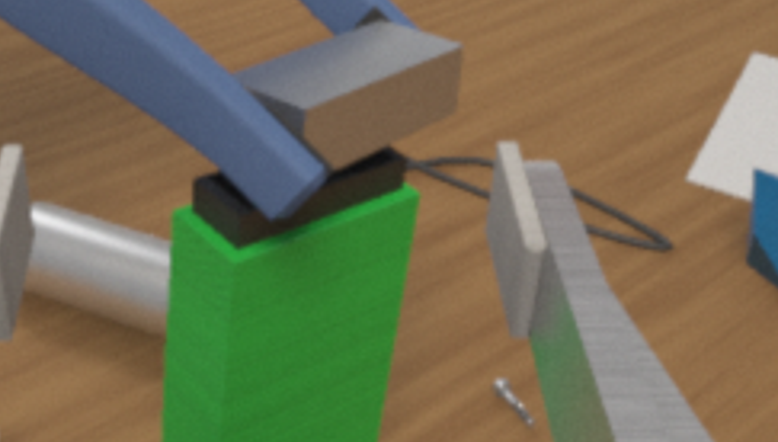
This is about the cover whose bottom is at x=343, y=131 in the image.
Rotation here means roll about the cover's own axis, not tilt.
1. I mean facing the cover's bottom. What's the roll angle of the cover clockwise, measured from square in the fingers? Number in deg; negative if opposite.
-17.4
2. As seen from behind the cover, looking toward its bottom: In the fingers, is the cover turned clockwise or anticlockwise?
Clockwise
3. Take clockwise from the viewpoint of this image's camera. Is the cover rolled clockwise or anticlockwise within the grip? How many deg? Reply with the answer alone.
17.4° clockwise
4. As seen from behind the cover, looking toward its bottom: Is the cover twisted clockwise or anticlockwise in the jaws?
Clockwise
